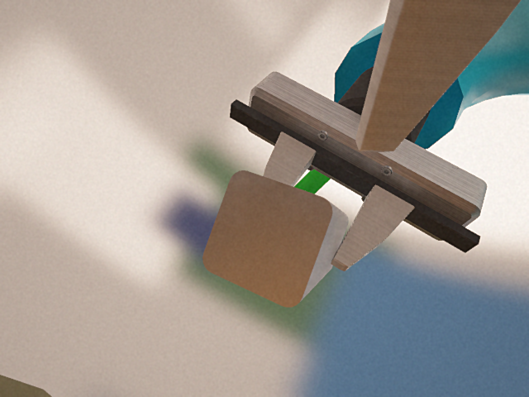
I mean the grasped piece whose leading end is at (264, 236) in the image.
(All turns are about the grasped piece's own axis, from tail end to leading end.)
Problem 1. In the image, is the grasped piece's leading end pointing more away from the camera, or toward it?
toward
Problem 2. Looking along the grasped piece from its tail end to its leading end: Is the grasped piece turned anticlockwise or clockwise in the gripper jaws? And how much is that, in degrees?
clockwise, 11 degrees
